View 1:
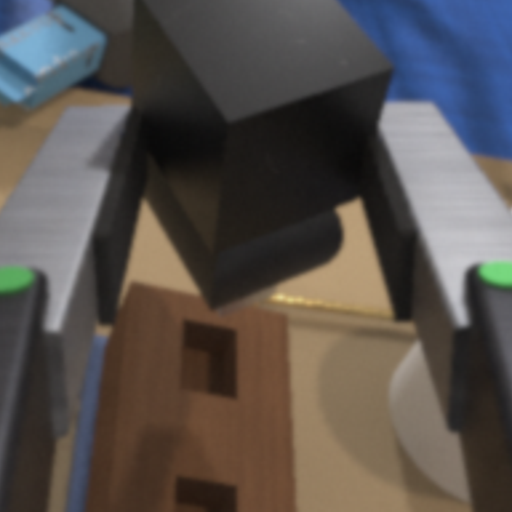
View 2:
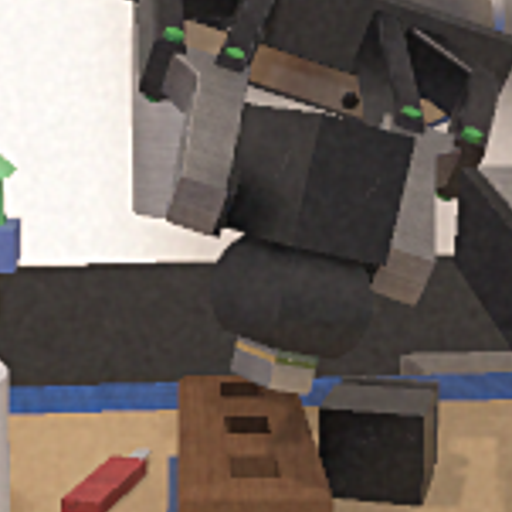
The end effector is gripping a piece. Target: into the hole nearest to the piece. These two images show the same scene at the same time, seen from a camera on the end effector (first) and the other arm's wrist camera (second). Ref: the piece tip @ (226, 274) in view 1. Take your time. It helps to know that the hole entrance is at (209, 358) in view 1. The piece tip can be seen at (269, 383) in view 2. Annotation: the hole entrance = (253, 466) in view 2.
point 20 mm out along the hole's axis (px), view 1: (246, 286)
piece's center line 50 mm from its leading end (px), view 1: (257, 50)
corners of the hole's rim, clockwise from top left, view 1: (183, 318), (237, 329), (237, 399), (179, 388)
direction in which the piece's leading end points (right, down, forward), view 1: [-0.09, 0.66, 0.74]
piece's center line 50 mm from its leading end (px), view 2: (325, 141)
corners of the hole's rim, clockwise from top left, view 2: (227, 455), (275, 455), (280, 478), (230, 477)
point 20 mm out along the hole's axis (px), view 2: (254, 371)
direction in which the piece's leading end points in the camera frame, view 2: [-0.22, 0.97, 0.05]
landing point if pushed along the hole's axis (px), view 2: (268, 471)
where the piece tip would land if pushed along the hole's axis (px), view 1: (194, 340)

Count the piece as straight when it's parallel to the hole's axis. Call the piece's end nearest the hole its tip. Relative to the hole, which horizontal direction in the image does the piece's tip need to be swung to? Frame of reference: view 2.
Right

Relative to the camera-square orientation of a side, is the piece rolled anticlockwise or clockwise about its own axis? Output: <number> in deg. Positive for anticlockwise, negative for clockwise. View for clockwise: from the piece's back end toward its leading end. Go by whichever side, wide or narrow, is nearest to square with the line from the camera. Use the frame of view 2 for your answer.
35

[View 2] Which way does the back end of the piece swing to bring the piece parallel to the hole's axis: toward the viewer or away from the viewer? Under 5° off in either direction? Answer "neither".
toward

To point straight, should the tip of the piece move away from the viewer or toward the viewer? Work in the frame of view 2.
away

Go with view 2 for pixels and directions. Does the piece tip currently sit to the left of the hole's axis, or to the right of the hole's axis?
right

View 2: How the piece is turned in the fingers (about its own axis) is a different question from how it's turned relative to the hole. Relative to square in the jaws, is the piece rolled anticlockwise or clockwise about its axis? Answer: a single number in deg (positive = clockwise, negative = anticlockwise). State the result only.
-28

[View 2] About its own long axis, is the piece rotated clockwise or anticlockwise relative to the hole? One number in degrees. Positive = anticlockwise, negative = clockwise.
29

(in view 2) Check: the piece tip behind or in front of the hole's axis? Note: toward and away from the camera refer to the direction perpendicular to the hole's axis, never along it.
in front
